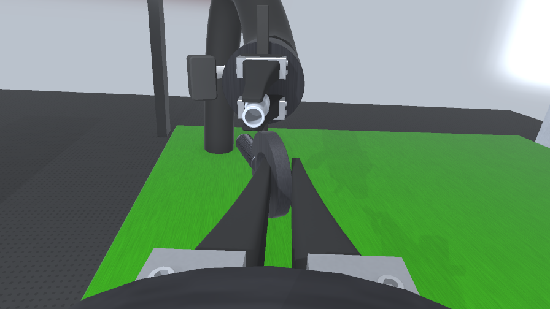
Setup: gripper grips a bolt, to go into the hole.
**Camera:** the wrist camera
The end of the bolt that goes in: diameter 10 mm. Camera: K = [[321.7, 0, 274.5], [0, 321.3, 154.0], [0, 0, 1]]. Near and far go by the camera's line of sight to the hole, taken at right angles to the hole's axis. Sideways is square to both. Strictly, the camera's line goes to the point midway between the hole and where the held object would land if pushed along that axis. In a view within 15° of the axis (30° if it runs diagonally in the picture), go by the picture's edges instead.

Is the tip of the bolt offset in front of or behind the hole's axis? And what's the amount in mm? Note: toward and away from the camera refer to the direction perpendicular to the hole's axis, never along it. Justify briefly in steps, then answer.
Tip at [244, 141], hole at [253, 117]
Gap along the axis ≈ 28.0 mm
Pushed straight in, it lands at [249, 126]
Its miss has a component of 9.6 px away from the viewer
Scale that way ≈ 1.52 px/mm
Offset = 9.6 / 1.52 = 6.3 mm
Final answer: Behind, 6.3 mm
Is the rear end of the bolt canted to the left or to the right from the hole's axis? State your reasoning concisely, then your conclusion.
Tip at [244, 141]
50 mm back along its center line: [275, 180]
If it were straight, that would be at [228, 185]
The difference has a component of 42.3 px to the right
At about 2.44 px/mm, that's 42.3 / 2.44 = 17.3 mm
Its rear end leans asin(17.3 / 50) = 20° that way, so its tip points to the left
Final answer: Right
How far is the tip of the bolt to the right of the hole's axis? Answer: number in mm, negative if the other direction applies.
-0.4
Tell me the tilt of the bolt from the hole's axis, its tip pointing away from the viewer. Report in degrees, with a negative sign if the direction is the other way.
+8
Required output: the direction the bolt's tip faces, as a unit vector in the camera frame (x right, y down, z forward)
[-0.34, -0.36, 0.87]
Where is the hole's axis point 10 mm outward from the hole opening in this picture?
[251, 121]
